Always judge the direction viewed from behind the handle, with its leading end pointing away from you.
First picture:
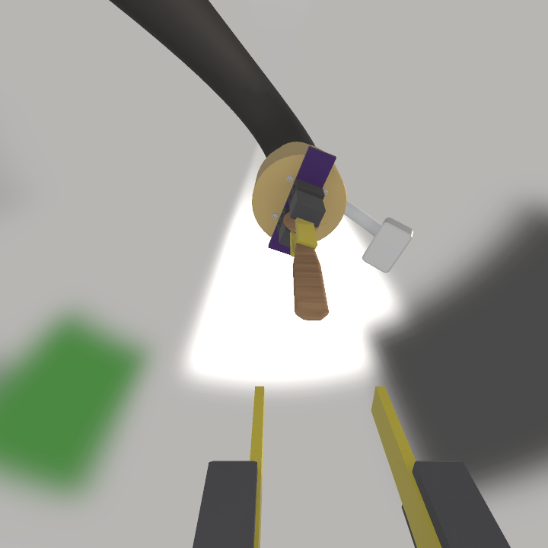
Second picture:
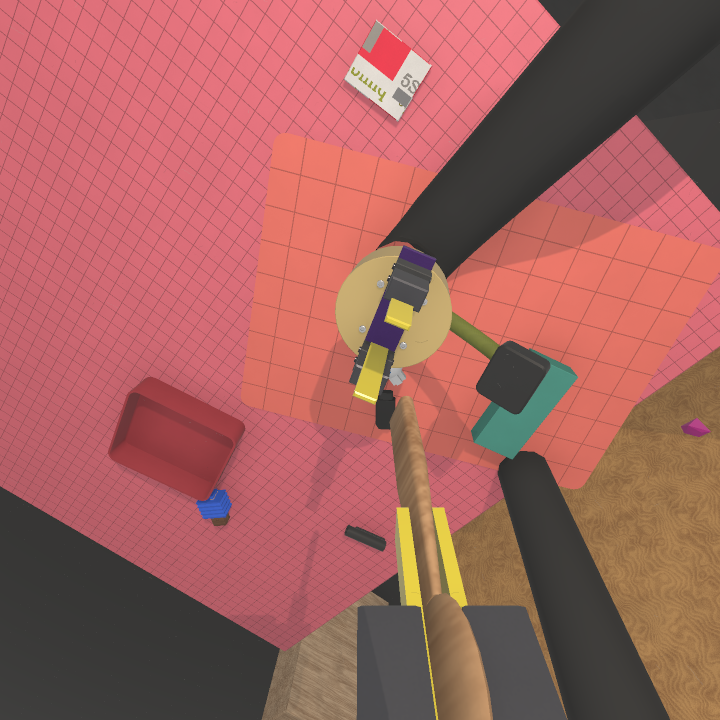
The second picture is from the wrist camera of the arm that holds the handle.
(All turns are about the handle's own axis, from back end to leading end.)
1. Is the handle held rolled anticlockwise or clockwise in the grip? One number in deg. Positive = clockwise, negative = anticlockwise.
19
